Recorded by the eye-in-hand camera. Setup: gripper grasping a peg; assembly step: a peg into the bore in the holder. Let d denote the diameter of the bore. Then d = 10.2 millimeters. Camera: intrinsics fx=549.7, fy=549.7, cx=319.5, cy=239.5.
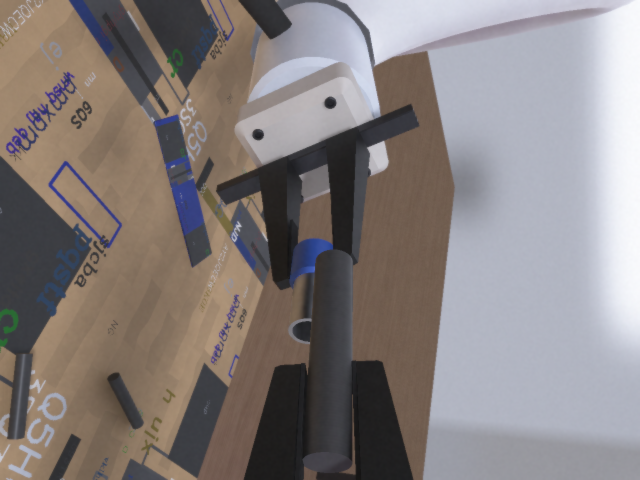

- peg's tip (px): (334, 262)
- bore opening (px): (308, 331)
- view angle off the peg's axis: 48°
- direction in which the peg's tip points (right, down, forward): [0.04, -0.71, 0.70]
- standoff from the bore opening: 2.3 mm
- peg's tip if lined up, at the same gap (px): (308, 337)
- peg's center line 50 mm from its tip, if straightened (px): (324, 445)

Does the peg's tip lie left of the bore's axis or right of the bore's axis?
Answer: right

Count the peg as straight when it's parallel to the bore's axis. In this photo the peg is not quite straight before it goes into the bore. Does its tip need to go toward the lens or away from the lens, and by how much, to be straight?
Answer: Away from the lens, 2°

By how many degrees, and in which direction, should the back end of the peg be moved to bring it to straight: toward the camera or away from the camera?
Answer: 2°, toward the camera

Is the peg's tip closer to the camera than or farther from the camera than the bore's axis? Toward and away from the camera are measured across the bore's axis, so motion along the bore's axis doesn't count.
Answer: closer

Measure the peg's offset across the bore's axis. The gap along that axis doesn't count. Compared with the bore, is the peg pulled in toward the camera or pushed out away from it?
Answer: Pulled in
